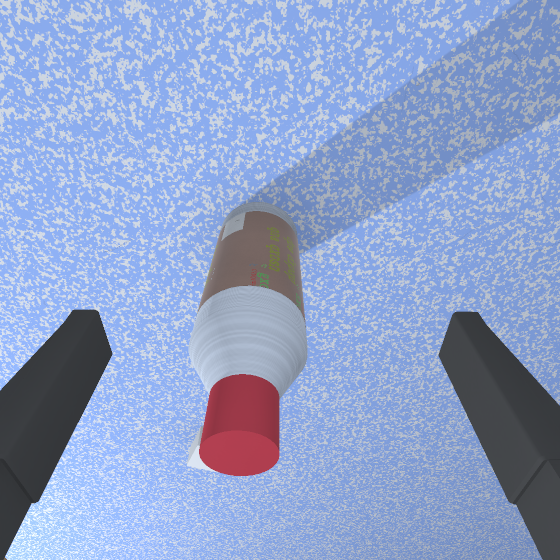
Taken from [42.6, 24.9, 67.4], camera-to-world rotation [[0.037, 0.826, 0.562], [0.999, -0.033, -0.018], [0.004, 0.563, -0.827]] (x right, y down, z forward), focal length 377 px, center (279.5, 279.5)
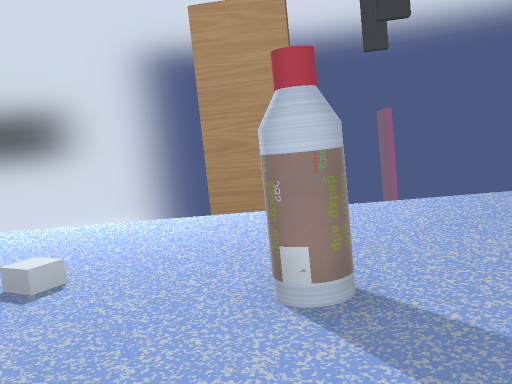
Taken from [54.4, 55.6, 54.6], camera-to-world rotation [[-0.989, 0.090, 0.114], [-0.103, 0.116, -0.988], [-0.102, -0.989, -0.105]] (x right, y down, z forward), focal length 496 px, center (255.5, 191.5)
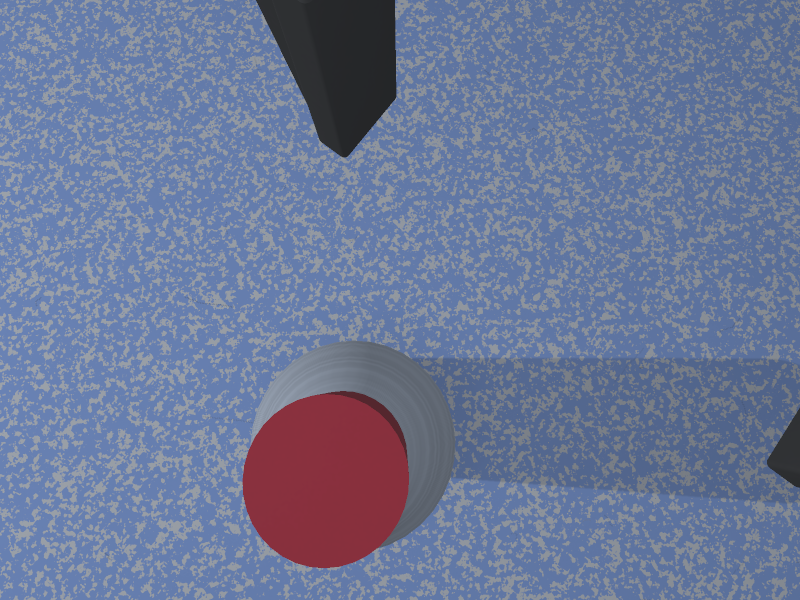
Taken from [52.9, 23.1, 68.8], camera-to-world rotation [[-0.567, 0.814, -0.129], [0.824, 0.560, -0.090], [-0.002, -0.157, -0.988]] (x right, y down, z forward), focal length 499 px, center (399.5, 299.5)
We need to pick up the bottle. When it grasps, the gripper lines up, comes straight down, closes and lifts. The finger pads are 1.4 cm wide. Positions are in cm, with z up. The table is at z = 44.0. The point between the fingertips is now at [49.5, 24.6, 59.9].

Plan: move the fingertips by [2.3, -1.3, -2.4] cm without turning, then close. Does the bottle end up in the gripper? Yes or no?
No

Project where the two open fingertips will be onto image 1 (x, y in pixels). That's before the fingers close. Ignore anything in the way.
[114, 335] and [368, 336]

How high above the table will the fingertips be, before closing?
13.4 cm

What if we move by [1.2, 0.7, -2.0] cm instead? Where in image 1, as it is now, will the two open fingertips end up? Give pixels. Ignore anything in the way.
[160, 317] and [436, 319]

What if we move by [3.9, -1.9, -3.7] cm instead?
[123, 342] and [346, 343]

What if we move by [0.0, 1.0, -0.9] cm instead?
[151, 309] and [465, 311]

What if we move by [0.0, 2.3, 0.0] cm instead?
[193, 330] and [532, 332]

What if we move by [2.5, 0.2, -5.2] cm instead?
[176, 292] and [392, 293]
